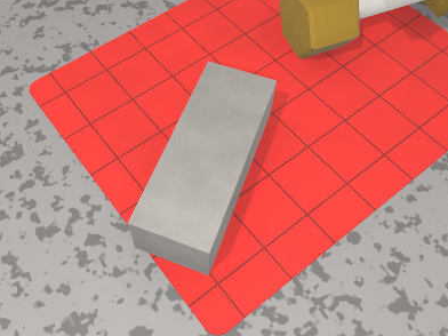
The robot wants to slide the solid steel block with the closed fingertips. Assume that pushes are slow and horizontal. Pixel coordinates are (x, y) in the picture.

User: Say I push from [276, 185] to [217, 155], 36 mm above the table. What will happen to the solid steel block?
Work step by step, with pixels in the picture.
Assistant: In the picture, it goes mostly left.
The center of mass is at [208, 161]. Projected to the push's height, it's at [208, 150].
The push's line passes through the center of mass.
Pushing left, through the center of mass, slides it with almost no turn.
Answer: It slides along with almost no turn.
